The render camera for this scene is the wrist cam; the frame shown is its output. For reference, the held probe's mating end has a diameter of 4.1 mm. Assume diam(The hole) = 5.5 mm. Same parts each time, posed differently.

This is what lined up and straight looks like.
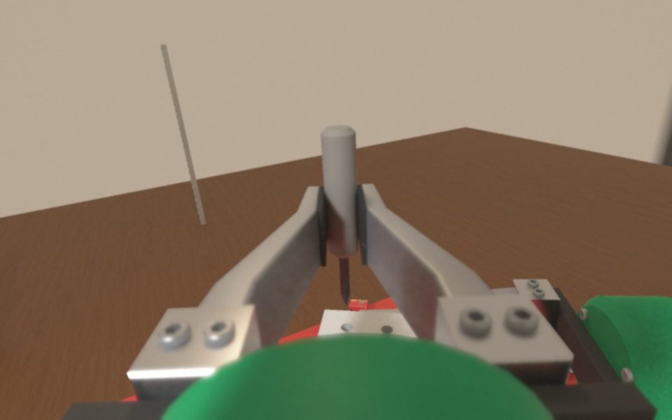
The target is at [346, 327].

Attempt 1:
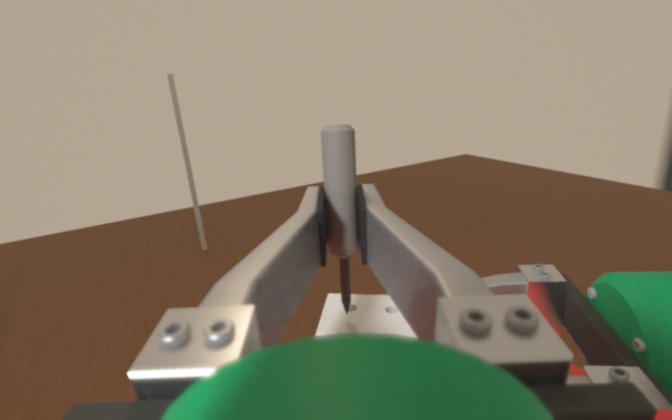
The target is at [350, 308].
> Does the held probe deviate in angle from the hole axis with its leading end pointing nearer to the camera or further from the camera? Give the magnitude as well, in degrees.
5° nearer
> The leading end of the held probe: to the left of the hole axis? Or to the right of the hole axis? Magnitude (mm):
1.8 mm left
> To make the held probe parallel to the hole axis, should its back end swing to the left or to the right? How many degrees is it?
0°
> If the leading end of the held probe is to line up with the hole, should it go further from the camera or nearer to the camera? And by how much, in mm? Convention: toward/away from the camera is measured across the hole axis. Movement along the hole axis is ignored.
8.1 mm further

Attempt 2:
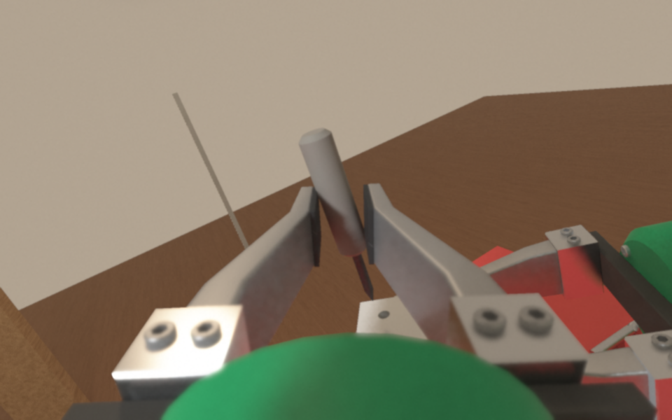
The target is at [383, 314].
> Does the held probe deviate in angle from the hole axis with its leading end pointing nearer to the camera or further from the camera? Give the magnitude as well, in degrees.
1° further
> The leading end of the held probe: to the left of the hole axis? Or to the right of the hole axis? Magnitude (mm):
2.8 mm left
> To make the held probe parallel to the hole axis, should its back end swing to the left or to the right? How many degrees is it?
1° right
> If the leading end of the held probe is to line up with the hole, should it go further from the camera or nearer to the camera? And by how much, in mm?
2.2 mm further

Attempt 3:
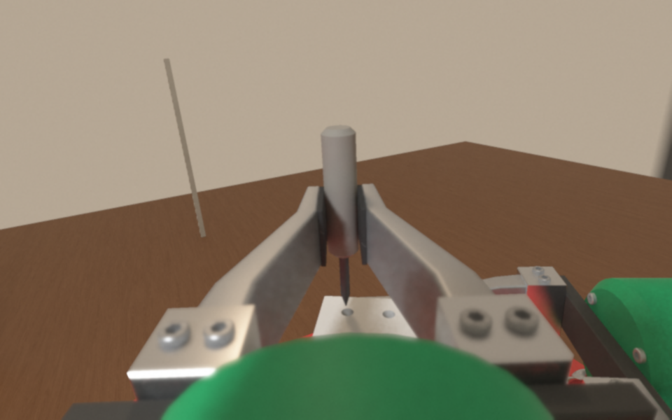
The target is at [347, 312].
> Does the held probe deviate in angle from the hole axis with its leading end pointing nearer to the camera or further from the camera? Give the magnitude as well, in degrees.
2° further
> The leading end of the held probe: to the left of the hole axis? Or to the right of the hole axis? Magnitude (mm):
0.5 mm left
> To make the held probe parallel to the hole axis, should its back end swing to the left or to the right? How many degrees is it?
0°
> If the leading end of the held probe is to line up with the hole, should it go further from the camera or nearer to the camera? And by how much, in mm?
1.5 mm nearer

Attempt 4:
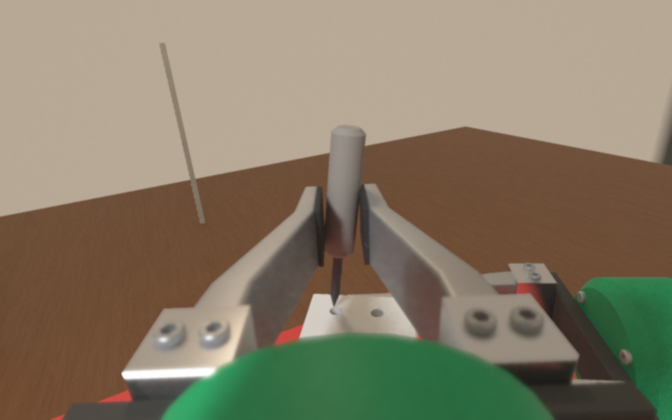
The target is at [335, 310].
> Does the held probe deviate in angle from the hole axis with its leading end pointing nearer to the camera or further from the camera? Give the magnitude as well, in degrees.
1° nearer
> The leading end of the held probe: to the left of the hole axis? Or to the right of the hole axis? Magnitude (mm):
0.7 mm left
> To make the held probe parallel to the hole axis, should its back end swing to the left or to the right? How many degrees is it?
7° left
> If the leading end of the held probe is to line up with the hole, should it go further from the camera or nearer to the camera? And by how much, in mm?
1.4 mm nearer

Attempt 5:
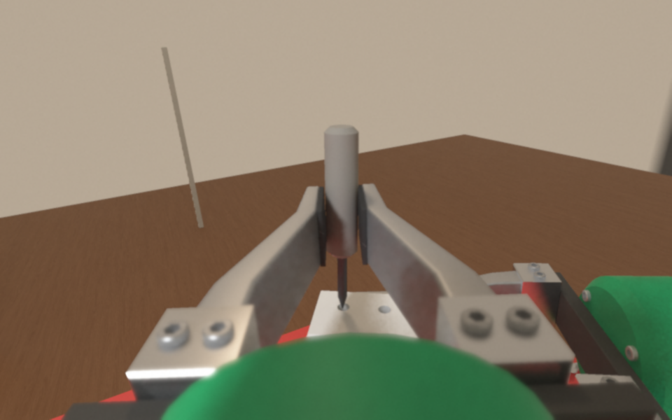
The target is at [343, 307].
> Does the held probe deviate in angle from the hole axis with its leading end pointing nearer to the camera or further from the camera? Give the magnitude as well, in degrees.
2° nearer
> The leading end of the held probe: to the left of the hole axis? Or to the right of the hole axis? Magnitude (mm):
0.4 mm left
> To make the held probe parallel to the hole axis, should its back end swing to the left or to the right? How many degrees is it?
1° left
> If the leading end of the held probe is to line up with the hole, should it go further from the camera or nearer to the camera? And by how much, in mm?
1.9 mm further

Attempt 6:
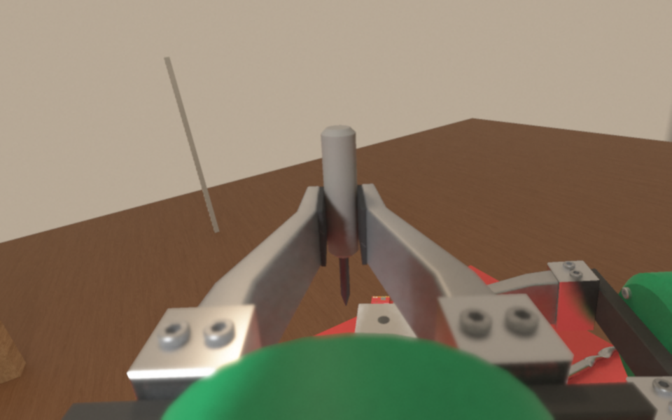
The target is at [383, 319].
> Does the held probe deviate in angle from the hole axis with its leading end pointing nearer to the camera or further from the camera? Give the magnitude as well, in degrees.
0°
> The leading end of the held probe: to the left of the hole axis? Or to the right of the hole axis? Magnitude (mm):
15.9 mm left
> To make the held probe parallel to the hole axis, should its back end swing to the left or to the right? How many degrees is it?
4° left
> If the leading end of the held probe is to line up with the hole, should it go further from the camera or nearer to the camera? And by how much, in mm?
0.3 mm further

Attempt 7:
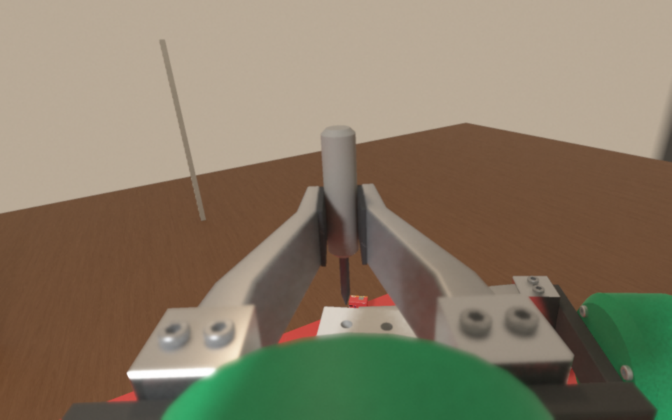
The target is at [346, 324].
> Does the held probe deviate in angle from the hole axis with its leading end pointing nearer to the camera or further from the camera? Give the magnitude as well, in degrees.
0°
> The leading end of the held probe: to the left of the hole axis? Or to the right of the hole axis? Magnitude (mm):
0.2 mm right
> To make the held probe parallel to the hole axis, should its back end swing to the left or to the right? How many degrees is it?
0°
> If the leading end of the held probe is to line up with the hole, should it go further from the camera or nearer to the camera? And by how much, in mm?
0.2 mm nearer
